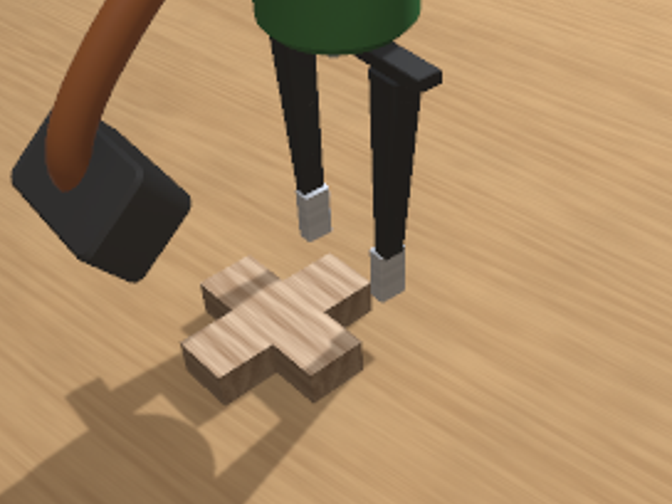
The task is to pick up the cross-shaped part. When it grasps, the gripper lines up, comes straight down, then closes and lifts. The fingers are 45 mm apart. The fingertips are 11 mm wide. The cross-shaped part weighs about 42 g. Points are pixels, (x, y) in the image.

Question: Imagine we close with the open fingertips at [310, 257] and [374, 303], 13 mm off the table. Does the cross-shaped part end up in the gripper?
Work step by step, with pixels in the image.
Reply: Way in: clear.
The fingers overlap it by 5 mm from their tips.
Width at the pads: 27 mm
Once gripped, the pads press on it head-on.
Weight: about 42 g
Center of mass: [280, 325], 39 mm horizontally from the middle of where it's gripped
The pads can hold that.
Answer: Yes.
